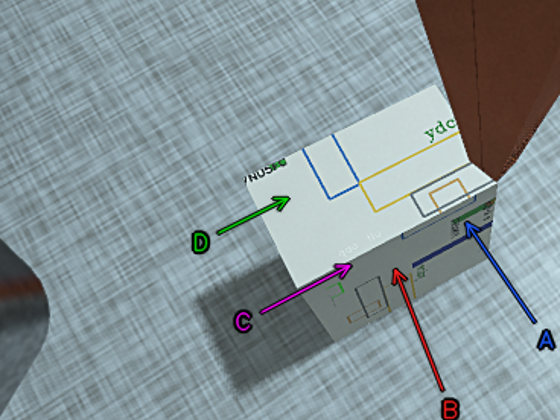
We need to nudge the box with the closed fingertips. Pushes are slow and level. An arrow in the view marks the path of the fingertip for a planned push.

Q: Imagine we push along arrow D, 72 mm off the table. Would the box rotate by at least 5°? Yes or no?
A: Yes
